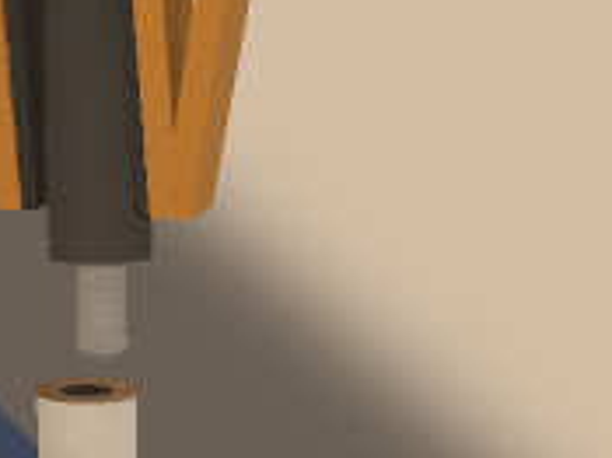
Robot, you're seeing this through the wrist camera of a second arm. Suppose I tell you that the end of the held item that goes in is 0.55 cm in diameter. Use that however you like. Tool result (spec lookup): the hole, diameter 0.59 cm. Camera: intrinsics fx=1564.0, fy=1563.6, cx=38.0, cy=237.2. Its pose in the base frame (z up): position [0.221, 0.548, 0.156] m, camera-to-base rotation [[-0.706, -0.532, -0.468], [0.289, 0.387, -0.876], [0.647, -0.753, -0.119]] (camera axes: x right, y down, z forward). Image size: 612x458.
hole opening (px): [86, 390]
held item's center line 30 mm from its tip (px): [97, 85]
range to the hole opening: 17.5 cm

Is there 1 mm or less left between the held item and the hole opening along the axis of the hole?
no
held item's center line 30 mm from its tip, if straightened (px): [100, 85]
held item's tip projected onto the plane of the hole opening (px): [102, 388]

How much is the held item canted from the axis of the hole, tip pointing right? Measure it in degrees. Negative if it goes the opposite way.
1

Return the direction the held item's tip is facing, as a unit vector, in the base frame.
[-0.59, 0.30, -0.75]

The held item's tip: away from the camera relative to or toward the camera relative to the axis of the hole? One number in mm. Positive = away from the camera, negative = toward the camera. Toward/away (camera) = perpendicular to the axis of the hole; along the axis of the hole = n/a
1.0

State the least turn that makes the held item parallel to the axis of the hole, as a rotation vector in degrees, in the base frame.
[-2, 0, 1]

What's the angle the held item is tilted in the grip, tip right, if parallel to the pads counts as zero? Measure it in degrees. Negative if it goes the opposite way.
2

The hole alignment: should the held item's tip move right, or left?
left

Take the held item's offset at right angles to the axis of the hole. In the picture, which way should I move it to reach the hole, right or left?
left

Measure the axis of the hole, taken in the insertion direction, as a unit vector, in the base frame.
[-0.60, 0.26, -0.76]
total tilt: 2°
